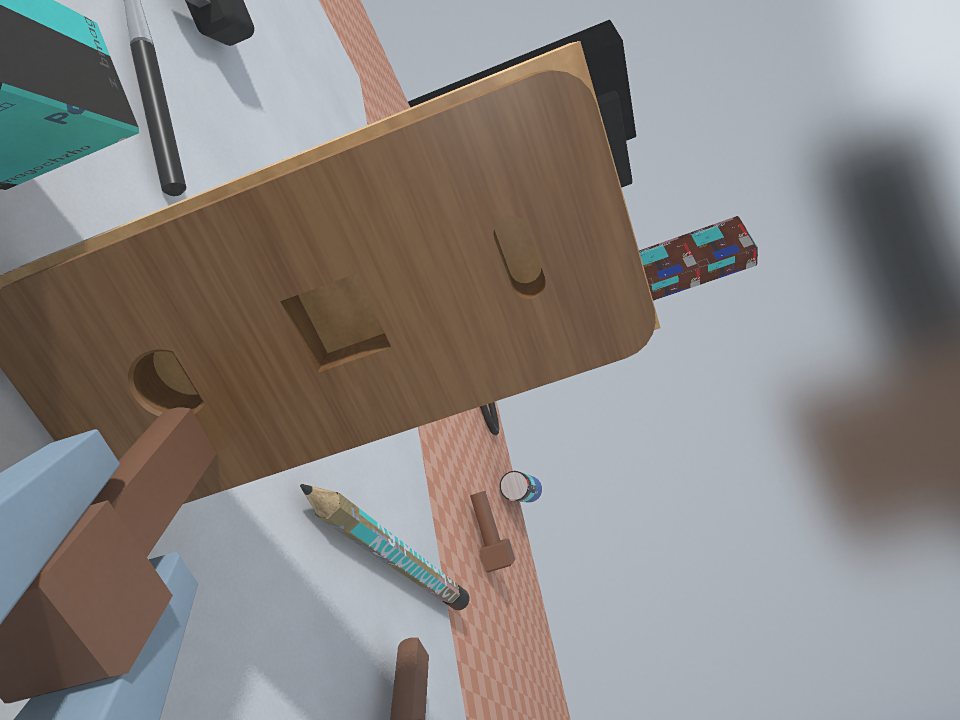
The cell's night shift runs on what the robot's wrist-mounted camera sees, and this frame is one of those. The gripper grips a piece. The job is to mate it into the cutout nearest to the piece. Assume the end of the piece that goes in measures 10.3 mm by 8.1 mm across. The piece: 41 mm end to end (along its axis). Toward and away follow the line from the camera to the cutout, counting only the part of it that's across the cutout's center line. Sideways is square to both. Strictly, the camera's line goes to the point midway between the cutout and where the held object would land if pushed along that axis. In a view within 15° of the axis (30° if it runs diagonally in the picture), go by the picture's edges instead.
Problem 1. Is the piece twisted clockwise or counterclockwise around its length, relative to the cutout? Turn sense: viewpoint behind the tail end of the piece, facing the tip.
Clockwise

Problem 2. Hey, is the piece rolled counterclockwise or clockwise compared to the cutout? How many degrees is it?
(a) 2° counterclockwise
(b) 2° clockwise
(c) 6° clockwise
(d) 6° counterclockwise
b

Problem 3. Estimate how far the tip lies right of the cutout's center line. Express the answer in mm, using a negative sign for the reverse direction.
7.1

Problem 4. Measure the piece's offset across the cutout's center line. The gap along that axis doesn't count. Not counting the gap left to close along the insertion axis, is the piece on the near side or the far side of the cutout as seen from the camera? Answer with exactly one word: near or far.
far

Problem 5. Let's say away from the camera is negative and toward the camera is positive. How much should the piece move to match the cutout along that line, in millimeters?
+5.5 mm
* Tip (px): [187, 436]
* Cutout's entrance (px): [167, 385]
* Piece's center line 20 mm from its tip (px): [124, 517]
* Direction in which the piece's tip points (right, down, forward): [0.00, -0.41, 0.91]
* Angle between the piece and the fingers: 0°

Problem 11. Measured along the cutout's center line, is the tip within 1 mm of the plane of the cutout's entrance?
Yes
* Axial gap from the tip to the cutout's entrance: 0.2 mm
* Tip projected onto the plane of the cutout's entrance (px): [187, 436]
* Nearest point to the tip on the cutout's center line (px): [167, 385]
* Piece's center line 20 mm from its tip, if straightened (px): [123, 517]
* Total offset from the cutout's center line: 9.0 mm
